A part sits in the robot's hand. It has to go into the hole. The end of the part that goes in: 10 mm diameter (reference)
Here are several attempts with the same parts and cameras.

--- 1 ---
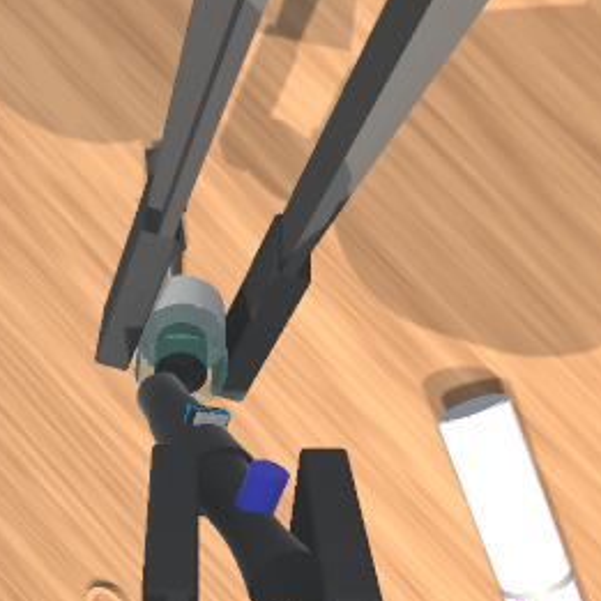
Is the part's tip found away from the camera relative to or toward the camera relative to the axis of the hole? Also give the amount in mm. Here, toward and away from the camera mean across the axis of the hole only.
0.9 mm toward

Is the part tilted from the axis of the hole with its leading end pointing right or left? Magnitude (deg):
19 degrees left

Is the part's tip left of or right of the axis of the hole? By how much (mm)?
4.5 mm left

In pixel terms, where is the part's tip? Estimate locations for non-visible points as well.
[158, 393]

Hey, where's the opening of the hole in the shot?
[180, 374]

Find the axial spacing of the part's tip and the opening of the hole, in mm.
8.0

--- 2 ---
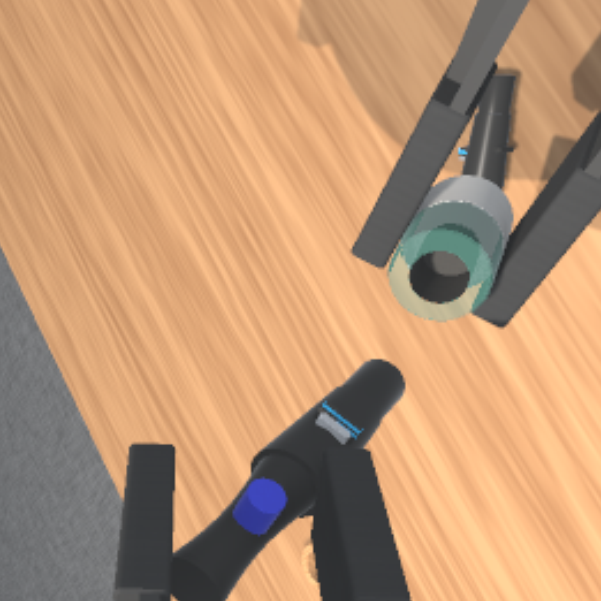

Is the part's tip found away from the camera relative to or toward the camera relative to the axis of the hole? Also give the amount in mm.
13.8 mm away

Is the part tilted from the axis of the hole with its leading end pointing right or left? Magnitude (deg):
13 degrees right

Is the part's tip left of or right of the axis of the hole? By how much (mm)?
2.2 mm left

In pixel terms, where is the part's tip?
[382, 380]

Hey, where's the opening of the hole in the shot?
[438, 277]

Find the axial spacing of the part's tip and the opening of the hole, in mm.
18.2

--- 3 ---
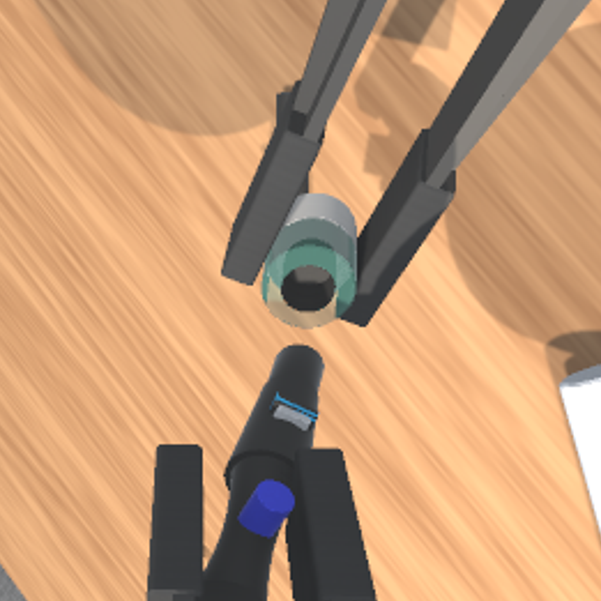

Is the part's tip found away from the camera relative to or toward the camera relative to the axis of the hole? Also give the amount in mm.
5.2 mm away

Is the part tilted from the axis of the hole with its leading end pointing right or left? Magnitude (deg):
7 degrees right

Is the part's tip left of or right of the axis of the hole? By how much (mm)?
0.5 mm left

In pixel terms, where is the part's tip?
[299, 364]

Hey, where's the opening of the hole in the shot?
[308, 289]

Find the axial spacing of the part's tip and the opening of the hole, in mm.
19.6

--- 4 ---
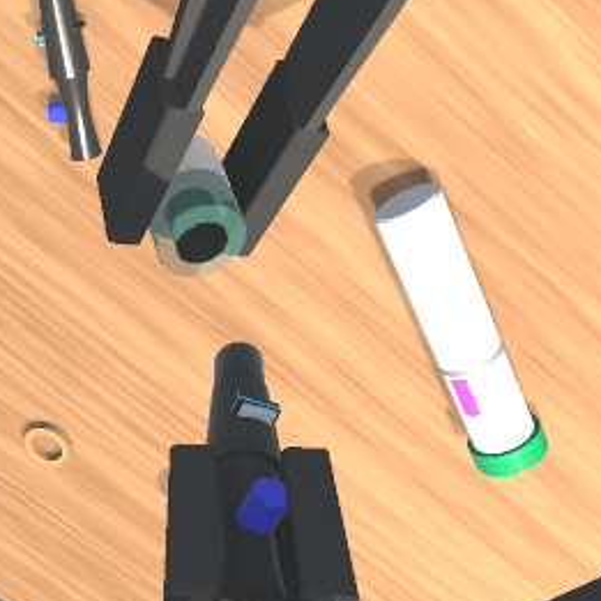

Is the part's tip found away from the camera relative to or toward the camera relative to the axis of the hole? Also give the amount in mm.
4.7 mm away

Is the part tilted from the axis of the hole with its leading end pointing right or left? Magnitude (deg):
10 degrees right

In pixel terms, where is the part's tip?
[238, 361]

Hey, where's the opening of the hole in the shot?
[202, 243]

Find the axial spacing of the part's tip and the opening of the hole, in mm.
29.7

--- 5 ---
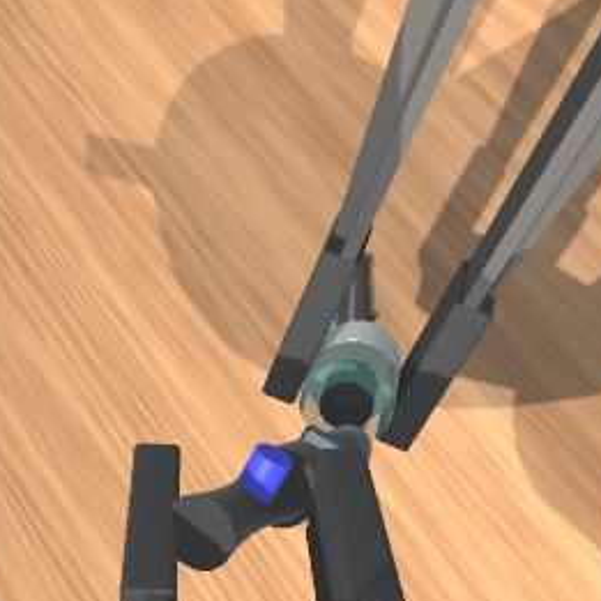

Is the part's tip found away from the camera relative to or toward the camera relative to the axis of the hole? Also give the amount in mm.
4.8 mm away

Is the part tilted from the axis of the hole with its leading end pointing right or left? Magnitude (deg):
18 degrees right

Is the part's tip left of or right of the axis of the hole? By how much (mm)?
2.5 mm right

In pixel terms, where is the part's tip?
[349, 448]

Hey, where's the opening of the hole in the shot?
[346, 406]

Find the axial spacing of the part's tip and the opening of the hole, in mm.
8.9
